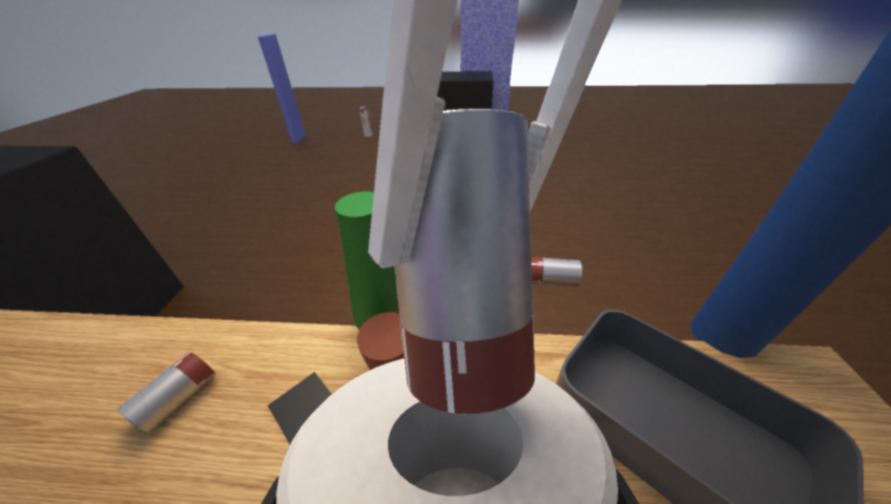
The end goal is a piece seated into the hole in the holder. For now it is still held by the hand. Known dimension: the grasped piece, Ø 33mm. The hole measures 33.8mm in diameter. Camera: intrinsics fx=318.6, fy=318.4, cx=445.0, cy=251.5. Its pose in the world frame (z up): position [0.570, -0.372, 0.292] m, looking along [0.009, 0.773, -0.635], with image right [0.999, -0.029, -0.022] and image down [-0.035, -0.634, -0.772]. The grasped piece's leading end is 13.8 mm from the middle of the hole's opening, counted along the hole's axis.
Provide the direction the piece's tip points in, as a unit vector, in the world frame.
[0.04, -0.50, -0.86]
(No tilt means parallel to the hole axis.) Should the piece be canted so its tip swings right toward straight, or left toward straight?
Left
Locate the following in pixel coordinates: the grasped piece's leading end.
(469, 373)
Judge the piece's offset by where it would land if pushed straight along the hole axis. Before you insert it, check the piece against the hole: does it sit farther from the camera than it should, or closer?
Farther
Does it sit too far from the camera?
Yes.
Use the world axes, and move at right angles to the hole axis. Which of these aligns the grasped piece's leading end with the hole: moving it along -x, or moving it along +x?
-x
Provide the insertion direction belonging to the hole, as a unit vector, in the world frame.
[0.00, -0.49, -0.87]
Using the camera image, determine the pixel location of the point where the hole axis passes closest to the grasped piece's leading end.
(453, 384)
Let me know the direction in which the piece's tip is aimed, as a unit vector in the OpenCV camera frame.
[0.08, 0.98, 0.16]
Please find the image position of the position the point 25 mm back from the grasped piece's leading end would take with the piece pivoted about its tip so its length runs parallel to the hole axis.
(467, 280)
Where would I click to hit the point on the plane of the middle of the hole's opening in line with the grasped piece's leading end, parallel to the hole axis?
(470, 420)
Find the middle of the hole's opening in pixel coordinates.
(455, 434)
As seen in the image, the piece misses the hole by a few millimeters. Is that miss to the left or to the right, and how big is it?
To the right, 4.3 mm
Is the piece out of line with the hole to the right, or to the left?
right
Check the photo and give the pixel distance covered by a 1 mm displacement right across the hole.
3.9
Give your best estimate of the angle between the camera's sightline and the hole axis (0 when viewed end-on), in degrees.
50.0
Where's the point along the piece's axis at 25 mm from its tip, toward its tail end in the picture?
(463, 280)
